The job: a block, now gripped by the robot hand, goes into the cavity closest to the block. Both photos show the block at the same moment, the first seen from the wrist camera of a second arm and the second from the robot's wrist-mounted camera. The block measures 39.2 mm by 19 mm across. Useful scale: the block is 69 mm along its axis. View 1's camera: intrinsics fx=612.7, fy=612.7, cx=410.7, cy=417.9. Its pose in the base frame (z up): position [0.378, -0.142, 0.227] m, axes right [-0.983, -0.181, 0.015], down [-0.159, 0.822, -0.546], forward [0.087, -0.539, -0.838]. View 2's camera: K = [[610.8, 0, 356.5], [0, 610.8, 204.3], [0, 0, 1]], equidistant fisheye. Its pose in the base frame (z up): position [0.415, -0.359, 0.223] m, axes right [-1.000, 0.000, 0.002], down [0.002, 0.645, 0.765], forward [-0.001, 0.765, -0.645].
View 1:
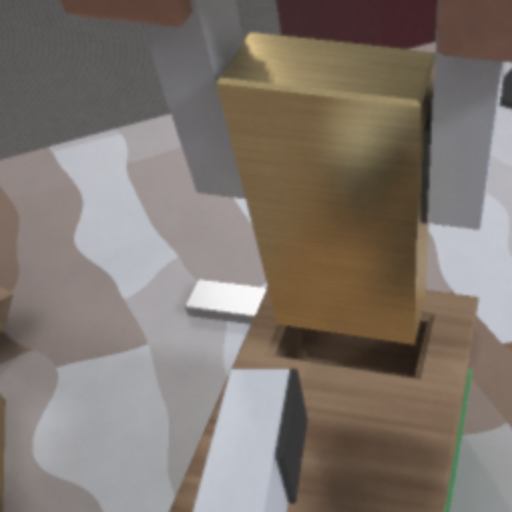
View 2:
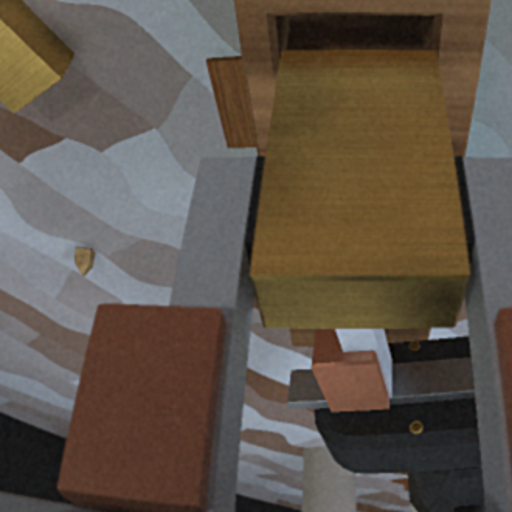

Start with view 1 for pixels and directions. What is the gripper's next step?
It's lined up and straight, so push it straight in.
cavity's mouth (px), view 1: (352, 334)
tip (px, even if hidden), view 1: (352, 310)
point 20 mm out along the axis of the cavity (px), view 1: (347, 285)
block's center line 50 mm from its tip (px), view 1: (337, 152)
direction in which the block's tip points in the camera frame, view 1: [-0.01, 0.55, 0.84]
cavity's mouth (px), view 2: (354, 52)
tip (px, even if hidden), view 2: (358, 77)
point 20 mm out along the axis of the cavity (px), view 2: (354, 98)
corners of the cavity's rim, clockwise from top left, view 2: (274, 19), (435, 19), (428, 84), (281, 84)
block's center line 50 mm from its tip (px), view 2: (359, 228)
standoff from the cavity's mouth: 11 mm
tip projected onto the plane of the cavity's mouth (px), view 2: (358, 53)
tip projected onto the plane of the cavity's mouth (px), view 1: (355, 335)
